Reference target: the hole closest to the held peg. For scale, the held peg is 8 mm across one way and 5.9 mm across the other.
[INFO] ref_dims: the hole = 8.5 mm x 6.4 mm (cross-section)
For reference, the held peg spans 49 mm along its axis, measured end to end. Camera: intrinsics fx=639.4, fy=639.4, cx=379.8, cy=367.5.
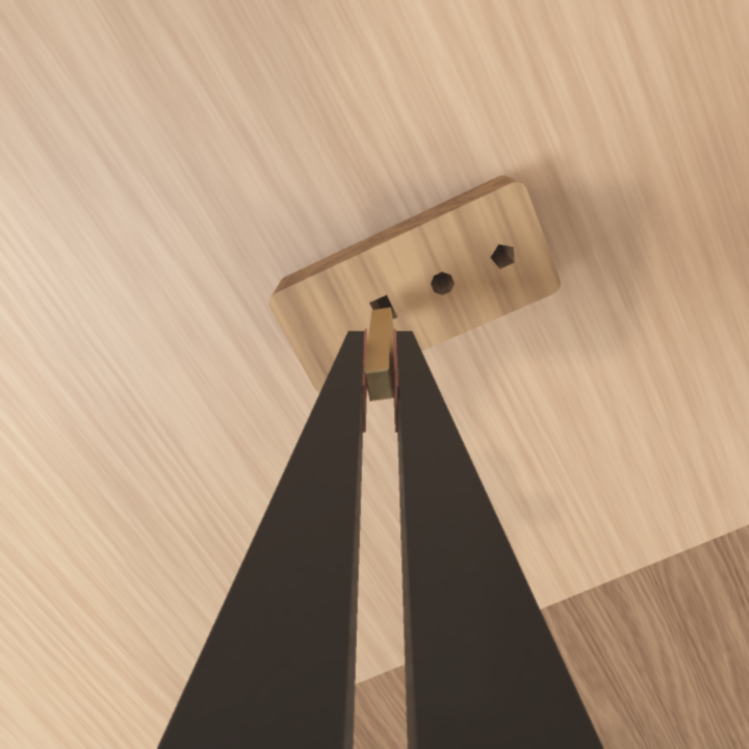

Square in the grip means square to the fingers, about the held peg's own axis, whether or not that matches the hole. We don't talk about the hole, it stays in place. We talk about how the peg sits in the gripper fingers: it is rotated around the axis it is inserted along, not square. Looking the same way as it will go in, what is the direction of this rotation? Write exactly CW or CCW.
CCW

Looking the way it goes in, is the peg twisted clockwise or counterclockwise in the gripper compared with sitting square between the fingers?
It's twisted counterclockwise in the gripper.

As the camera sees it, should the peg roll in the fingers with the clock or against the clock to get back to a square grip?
with the clock

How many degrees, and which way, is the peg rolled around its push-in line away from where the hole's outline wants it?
15.7° clockwise.
